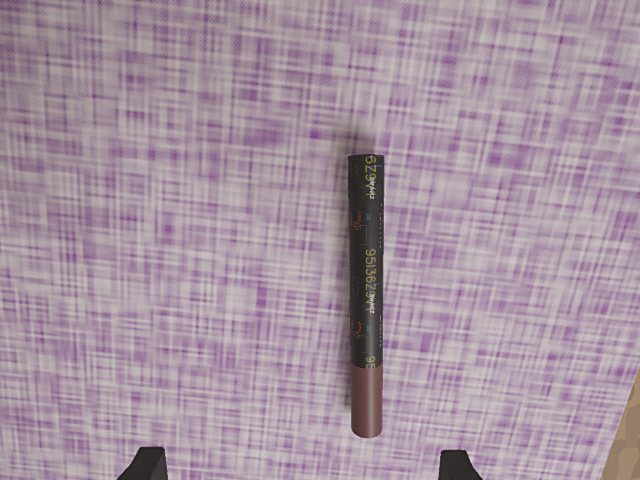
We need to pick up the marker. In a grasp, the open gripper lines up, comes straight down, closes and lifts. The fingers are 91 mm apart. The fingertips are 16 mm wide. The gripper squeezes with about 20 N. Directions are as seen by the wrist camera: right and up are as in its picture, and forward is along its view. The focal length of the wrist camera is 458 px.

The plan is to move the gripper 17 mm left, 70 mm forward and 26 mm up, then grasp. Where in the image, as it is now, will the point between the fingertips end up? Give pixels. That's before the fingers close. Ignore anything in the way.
(273, 344)

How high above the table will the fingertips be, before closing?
9 mm

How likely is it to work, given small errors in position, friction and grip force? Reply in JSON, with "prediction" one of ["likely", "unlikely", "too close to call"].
{"prediction": "unlikely"}
